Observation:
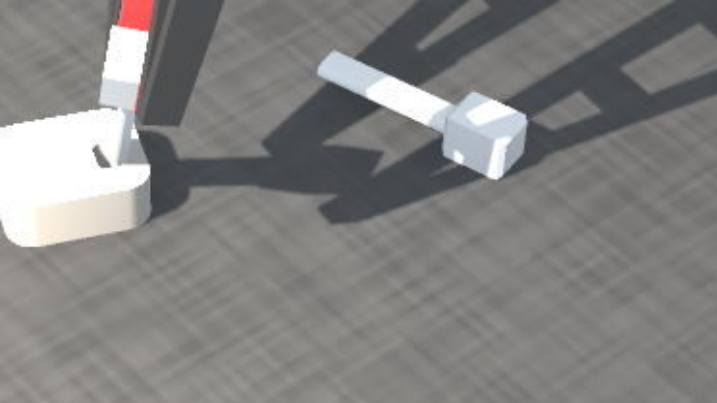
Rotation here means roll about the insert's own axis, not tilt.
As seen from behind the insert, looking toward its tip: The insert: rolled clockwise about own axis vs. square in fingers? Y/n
yes
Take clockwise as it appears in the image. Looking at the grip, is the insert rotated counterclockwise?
no
